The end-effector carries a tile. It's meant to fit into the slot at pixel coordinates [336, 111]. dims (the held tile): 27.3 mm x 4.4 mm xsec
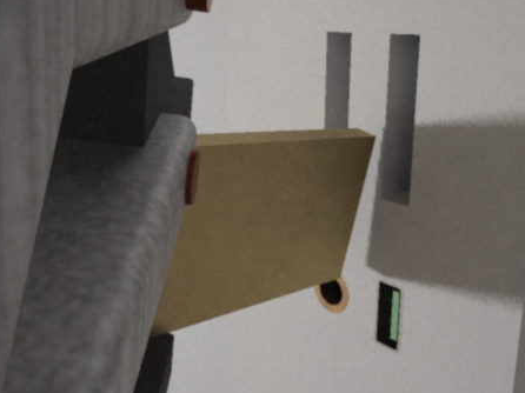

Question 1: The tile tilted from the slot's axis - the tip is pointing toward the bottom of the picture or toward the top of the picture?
Down
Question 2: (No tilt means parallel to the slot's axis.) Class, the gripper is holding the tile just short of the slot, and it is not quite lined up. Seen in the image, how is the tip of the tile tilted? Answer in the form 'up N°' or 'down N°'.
down 5°
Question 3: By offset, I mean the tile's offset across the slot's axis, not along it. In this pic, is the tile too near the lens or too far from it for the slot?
Too near
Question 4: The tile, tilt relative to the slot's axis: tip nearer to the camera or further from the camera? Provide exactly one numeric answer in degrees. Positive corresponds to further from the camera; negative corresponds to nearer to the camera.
+1
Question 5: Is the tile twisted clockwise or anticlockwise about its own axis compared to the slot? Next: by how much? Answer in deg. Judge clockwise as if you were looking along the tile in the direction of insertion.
10° clockwise
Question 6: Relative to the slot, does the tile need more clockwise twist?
No.
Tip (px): (349, 204)
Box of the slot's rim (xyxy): [322, 31, 351, 189]
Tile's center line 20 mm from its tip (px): (264, 220)
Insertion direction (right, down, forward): [0.70, -0.16, 0.70]
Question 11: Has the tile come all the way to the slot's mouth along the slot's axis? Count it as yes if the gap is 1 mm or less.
No
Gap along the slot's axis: 4.2 mm
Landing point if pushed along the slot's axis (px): (363, 199)
